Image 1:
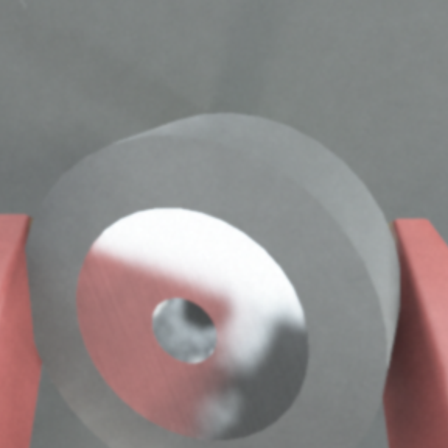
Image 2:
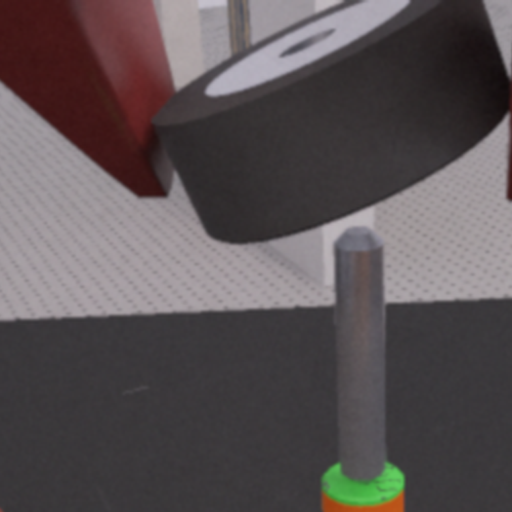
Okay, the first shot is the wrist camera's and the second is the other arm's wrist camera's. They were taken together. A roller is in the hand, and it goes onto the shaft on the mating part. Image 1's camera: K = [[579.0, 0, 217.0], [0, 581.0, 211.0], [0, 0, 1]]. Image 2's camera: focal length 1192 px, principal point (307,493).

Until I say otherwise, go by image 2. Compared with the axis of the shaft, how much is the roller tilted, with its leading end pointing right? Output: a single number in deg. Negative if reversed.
22
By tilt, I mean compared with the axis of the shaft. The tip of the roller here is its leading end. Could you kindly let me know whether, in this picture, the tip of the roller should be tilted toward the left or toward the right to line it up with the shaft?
The tip should be tilted toward the left.
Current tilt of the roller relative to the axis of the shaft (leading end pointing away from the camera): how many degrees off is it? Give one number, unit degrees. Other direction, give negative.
-1
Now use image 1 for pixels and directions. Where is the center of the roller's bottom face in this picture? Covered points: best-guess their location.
(233,274)
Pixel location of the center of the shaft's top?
(231,249)
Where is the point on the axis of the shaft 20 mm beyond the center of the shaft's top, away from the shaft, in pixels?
(235,297)
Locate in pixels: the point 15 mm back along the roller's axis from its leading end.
(198,314)
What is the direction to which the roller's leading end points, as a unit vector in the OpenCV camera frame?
[0.36, -0.29, 0.88]
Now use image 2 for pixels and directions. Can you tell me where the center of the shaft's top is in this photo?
(358,230)
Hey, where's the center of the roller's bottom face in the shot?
(357,163)
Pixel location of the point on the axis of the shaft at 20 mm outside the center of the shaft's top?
(356,106)
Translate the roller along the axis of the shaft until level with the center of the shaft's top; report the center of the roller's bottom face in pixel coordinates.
(358,230)
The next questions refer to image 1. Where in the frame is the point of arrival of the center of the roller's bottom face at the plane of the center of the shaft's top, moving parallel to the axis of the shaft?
(231,250)
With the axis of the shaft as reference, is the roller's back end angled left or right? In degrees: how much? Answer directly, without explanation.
Left, 22°
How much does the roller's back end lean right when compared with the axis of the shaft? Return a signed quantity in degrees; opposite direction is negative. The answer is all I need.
-22
